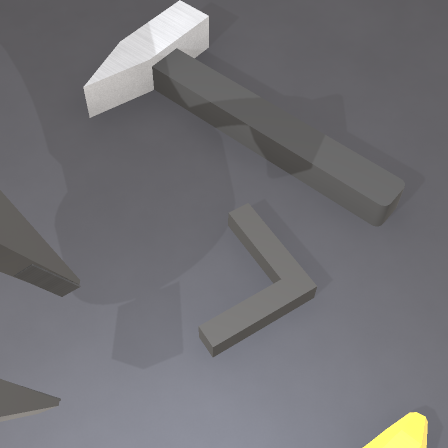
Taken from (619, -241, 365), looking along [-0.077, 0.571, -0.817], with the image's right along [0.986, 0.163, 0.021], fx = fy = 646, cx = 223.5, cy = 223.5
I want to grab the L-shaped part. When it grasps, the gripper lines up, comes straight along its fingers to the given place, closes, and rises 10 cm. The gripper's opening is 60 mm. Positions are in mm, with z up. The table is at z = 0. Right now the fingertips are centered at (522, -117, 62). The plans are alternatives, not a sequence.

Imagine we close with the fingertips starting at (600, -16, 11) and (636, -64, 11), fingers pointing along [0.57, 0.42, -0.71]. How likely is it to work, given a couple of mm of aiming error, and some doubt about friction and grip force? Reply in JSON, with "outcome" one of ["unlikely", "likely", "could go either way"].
{"outcome": "likely"}

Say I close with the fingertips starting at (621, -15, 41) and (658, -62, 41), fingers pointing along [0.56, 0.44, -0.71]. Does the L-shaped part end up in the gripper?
No.

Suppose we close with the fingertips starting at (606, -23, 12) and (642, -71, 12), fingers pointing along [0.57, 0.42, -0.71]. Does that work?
Yes.
